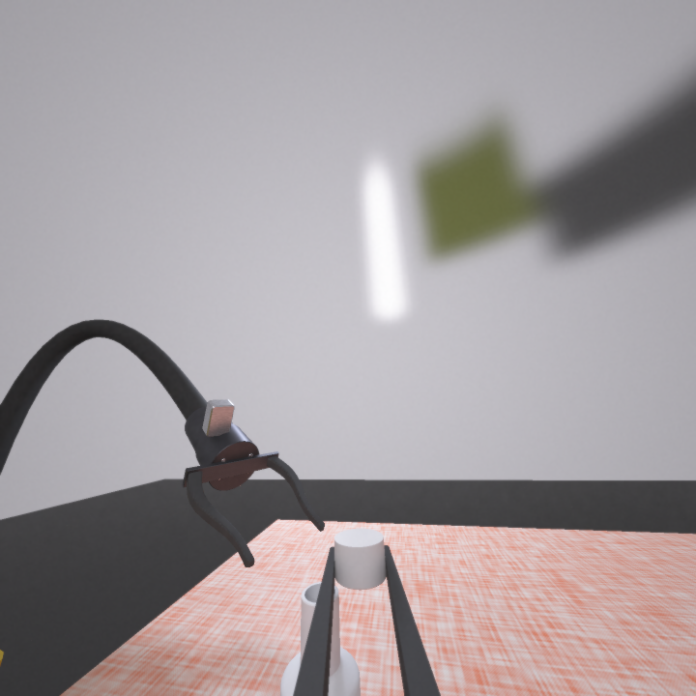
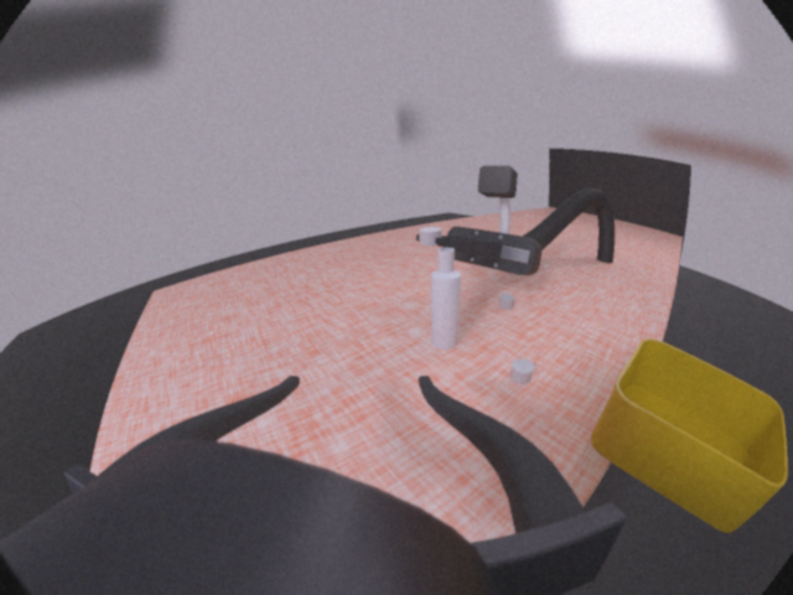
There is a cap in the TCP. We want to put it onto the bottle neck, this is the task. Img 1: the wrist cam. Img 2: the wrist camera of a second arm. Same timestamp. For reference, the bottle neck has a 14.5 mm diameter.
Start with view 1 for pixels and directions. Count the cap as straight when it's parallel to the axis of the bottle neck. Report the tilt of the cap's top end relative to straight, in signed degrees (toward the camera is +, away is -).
-2°
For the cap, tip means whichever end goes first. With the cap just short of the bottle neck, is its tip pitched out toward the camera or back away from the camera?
Out toward the camera
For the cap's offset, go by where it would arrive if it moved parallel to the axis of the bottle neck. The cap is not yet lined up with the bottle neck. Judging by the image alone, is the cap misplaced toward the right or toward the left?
Toward the right
